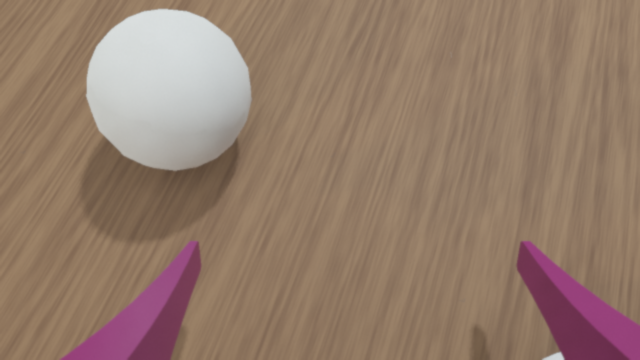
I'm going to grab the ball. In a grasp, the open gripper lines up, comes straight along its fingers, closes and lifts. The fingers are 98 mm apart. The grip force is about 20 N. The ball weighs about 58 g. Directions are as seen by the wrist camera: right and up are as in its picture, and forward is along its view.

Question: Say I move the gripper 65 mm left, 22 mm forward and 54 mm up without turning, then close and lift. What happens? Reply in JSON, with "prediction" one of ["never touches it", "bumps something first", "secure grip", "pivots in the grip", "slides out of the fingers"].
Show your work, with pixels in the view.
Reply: Open fingertips: (28, 90) and (307, 89)
Their height above the table: 35 mm
Way in: clear.
The fingers overlap it by 22 mm from their tips.
Width at the pads: 54 mm
Once gripped, the pads press on it about 15° from head-on.
Weight: about 58 g
Center of mass: (172, 91)
The pads can hold that.
Answer: {"prediction": "secure grip"}

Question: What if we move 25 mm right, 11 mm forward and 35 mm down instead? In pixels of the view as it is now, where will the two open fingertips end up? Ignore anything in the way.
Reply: (284, 354) and (583, 355)

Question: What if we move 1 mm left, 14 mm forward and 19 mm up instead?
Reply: (206, 192) and (499, 191)

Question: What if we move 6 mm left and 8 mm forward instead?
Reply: (187, 250) and (491, 250)

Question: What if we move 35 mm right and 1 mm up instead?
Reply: (314, 249) and (633, 249)
